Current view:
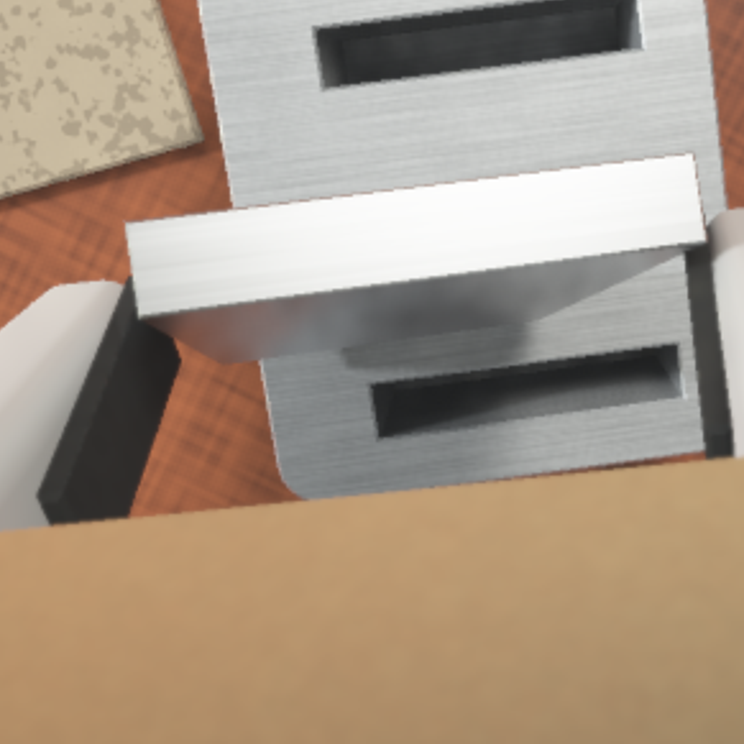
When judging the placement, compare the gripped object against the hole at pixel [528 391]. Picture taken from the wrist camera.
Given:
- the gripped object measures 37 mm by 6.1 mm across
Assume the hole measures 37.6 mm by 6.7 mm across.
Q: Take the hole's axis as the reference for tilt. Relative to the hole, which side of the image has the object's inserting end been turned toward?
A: Left

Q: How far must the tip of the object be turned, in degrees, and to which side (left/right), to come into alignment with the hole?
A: 7 degrees, right

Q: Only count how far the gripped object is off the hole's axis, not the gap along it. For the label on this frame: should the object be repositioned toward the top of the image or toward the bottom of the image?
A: Bottom

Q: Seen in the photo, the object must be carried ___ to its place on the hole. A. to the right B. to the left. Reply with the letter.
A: A

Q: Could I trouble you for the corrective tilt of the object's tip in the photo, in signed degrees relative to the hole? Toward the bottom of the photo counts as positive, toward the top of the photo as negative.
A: -12°

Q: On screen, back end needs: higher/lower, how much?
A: Lower, 12°

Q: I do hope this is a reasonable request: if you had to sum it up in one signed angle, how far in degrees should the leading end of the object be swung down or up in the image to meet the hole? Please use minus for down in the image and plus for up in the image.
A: +12°
